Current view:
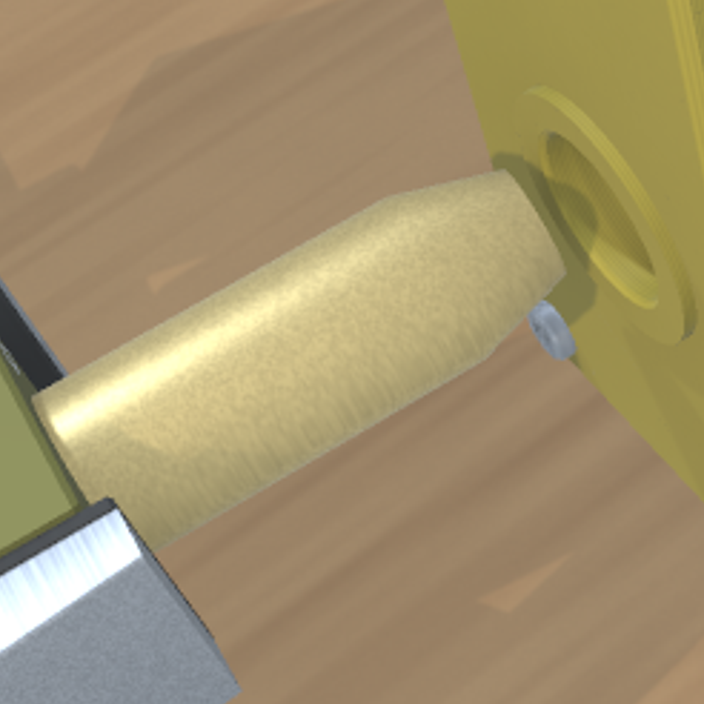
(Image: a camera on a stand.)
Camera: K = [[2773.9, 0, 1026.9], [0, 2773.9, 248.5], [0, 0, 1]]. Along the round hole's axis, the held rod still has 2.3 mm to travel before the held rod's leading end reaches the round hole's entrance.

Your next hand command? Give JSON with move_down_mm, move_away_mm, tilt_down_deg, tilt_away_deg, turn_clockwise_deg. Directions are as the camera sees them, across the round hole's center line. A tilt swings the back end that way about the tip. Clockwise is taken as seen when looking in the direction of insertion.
{"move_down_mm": 2.4, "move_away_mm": -7.2, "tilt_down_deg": 2, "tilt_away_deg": -8, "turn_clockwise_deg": 0}
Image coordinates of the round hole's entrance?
[597, 220]
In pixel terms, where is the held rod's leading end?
[534, 222]
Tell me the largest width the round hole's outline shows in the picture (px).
196
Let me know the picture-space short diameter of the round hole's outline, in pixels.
53
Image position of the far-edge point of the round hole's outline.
[575, 233]
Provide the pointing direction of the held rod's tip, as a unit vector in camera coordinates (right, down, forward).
[0.83, -0.50, 0.25]
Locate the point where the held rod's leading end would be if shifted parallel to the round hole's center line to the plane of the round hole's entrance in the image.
[559, 206]
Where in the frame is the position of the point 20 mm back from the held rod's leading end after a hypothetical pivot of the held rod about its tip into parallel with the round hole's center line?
[311, 358]
